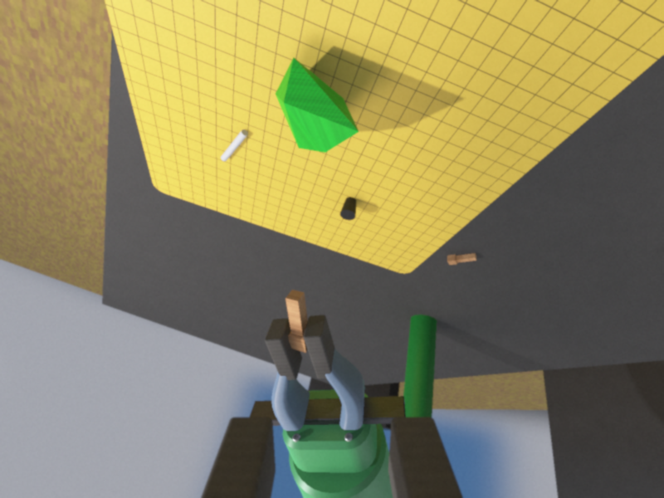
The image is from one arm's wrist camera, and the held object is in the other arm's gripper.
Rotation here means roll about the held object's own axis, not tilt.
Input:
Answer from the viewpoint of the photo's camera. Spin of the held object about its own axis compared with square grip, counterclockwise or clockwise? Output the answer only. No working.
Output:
clockwise
